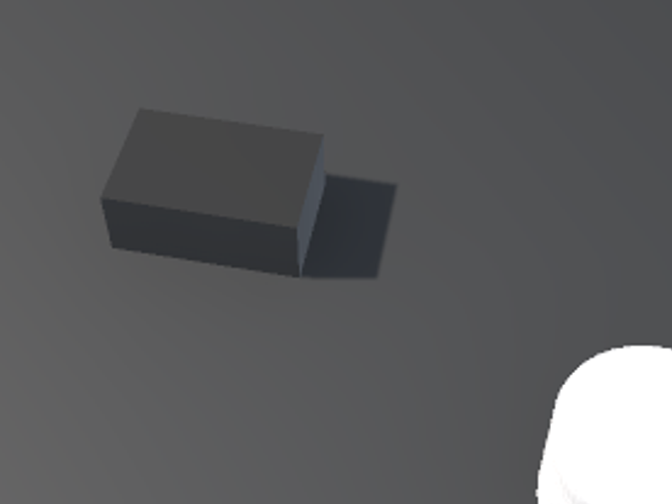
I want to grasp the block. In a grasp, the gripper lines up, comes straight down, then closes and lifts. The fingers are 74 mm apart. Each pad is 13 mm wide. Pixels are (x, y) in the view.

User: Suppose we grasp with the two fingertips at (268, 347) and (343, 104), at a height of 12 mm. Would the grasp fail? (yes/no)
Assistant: no
